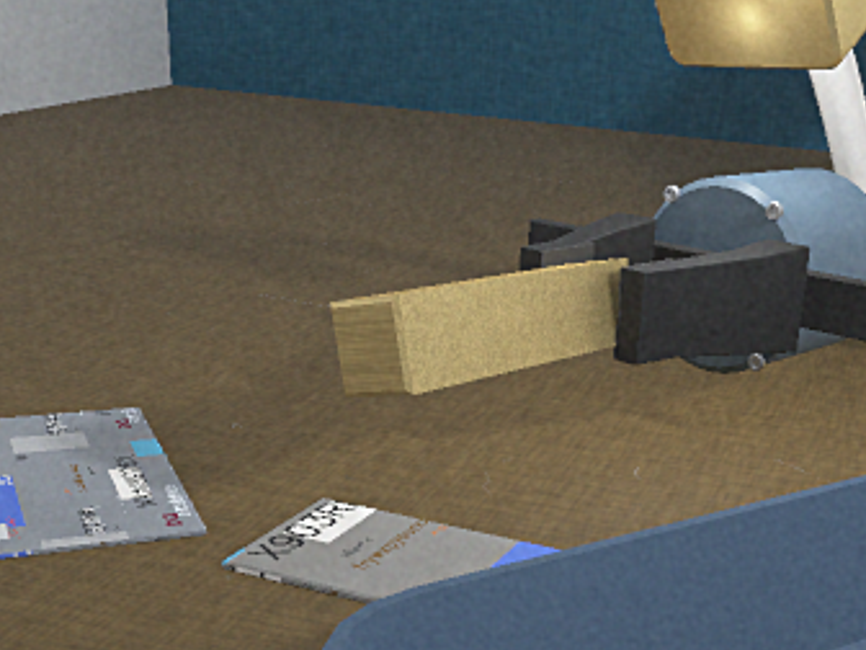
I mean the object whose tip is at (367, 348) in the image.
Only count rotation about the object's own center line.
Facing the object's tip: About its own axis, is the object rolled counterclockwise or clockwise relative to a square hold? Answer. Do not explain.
Counterclockwise
